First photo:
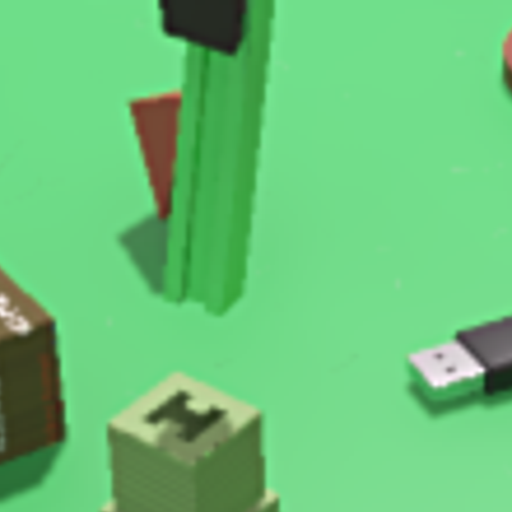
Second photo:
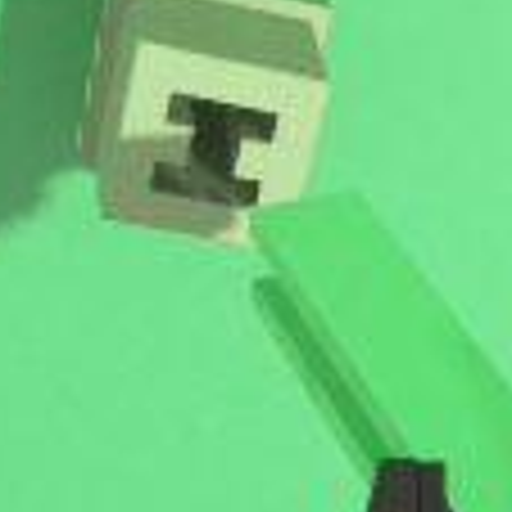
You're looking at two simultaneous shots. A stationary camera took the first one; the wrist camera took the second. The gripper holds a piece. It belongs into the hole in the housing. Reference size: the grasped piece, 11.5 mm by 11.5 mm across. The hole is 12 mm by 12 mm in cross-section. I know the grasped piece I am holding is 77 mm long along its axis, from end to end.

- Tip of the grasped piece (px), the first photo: (203, 298)
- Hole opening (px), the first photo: (184, 416)
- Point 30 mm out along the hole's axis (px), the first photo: (176, 280)
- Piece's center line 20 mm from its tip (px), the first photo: (213, 194)
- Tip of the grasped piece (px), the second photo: (304, 248)
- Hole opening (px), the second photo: (213, 152)
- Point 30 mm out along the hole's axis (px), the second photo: (232, 271)
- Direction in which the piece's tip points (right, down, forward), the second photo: [-0.40, -0.55, 0.73]
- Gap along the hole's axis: 21.9 mm
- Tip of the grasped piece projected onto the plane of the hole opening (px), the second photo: (285, 163)
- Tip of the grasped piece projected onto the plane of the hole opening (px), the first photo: (209, 395)

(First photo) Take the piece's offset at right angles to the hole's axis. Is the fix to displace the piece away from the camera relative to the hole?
No

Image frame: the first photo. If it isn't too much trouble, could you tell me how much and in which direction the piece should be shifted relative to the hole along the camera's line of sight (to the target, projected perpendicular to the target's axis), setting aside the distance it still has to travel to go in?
6.3 mm toward the camera

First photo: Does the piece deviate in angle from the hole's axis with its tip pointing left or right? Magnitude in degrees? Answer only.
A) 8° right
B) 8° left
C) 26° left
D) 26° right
B

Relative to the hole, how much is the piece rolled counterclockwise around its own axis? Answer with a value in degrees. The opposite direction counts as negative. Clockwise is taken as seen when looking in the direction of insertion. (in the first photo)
16

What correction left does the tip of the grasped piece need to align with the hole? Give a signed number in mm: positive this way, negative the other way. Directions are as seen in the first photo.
4.9

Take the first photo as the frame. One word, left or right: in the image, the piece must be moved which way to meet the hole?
left

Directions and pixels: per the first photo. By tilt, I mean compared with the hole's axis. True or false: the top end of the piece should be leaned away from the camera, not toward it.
False

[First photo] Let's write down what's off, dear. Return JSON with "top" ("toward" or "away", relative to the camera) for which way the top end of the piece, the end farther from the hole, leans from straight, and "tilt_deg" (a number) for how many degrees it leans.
{"top": "away", "tilt_deg": 10}
